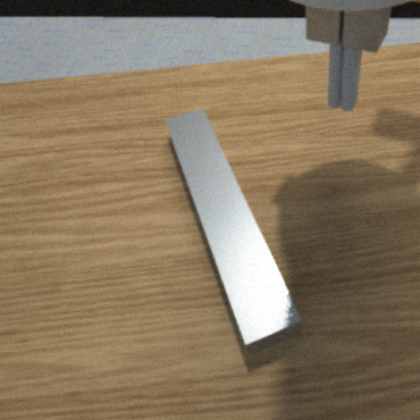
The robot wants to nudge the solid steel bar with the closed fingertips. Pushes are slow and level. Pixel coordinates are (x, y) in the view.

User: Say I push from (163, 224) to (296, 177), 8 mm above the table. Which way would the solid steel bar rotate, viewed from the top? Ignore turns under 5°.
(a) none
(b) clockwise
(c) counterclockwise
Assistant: b
